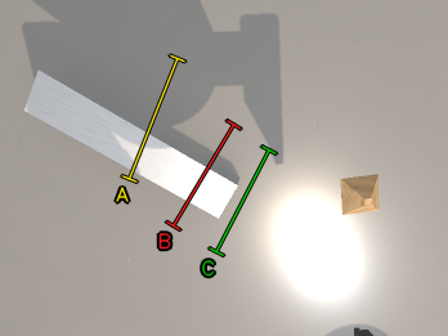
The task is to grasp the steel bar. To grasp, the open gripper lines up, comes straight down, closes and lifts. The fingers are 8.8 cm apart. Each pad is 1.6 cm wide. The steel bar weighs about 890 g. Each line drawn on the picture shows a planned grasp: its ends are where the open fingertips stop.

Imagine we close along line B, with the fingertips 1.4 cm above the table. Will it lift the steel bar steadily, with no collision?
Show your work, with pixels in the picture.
Open fingertips: (173, 225) and (233, 124)
Way in: clear.
The fingers overlap it by 1.6 cm from their tips.
Width at the pads: 2.8 cm
Once gripped, the pads press on it head-on.
Weight: about 890 g
Center of mass: (142, 147), 4.5 cm horizontally from the middle of where it's gripped
That's more twist than the pads can resist.
Answer: No
